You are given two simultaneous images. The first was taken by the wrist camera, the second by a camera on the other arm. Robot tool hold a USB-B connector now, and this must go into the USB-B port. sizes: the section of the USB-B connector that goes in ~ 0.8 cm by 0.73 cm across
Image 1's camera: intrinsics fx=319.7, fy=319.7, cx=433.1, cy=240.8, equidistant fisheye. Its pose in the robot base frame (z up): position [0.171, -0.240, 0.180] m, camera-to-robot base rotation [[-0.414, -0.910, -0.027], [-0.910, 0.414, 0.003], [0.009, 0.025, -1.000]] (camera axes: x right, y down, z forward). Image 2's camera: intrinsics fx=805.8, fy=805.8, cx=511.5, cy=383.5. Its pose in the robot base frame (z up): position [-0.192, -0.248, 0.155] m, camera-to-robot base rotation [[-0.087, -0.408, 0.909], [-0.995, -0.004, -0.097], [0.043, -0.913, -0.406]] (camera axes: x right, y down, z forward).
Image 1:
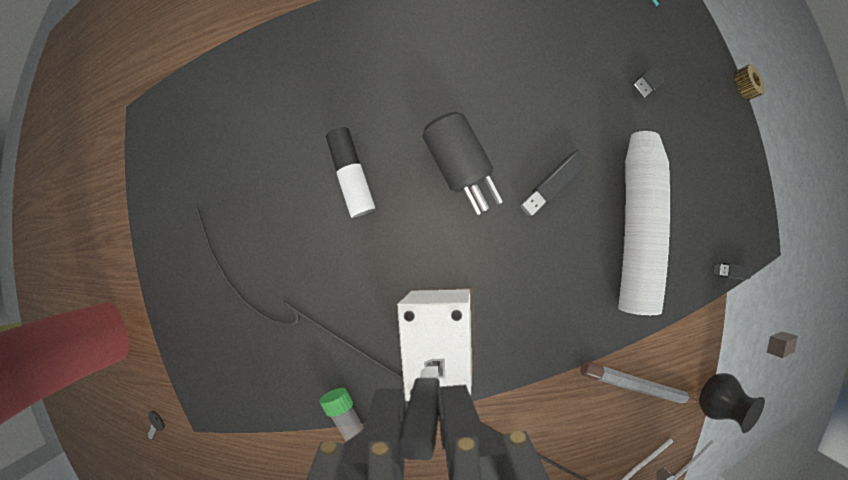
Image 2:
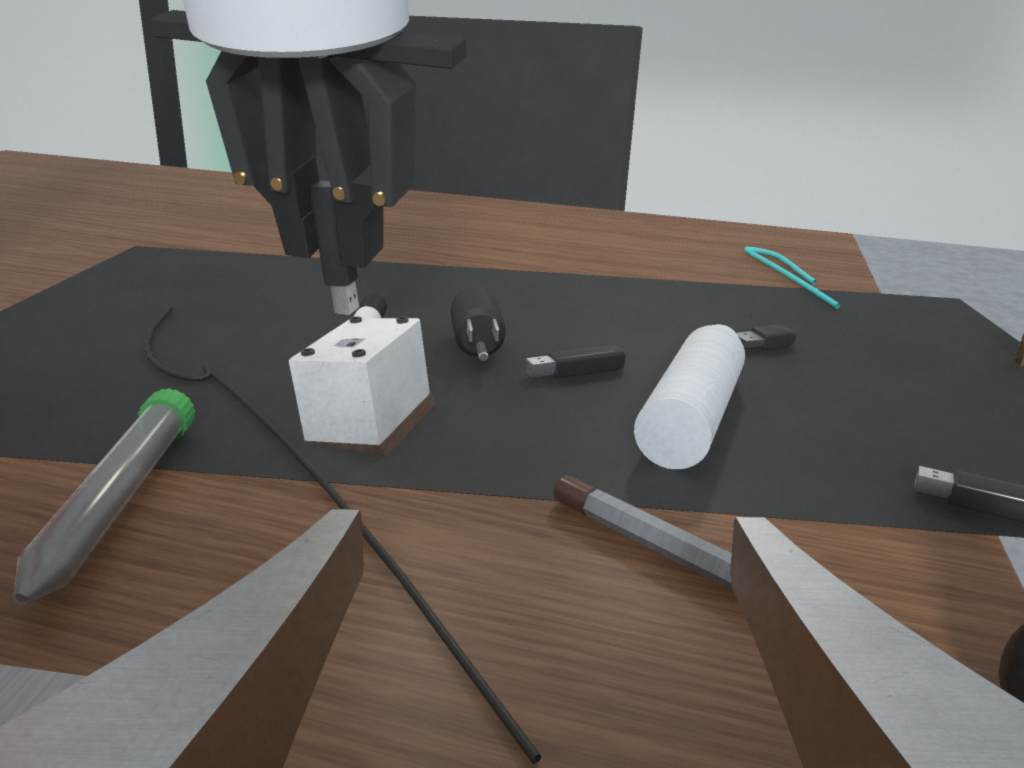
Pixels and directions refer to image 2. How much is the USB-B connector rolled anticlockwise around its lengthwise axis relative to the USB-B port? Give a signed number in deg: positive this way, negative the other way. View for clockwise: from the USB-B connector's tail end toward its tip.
0
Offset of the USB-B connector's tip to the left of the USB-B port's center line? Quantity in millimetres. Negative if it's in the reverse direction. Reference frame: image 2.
-1.1
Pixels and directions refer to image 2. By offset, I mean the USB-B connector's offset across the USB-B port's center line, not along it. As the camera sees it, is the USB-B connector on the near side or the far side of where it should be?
the far side
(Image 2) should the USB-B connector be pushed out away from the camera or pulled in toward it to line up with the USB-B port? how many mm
pulled in toward the camera, 2.7 mm
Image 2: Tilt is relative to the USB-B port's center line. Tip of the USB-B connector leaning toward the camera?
No
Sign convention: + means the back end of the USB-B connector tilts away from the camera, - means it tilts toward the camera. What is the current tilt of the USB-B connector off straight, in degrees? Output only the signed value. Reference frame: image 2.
-5
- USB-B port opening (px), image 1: (434, 368)
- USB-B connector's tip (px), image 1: (430, 374)
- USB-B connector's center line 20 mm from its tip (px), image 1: (425, 398)
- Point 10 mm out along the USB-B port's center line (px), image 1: (432, 377)
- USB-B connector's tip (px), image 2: (346, 310)
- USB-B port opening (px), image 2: (348, 342)
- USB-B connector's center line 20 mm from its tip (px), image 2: (338, 261)
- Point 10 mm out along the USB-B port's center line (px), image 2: (344, 318)
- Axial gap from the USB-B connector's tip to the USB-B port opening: 12.4 mm
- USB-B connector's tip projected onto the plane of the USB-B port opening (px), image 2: (351, 340)
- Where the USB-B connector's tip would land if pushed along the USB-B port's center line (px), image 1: (433, 363)
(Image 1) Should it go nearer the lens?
No
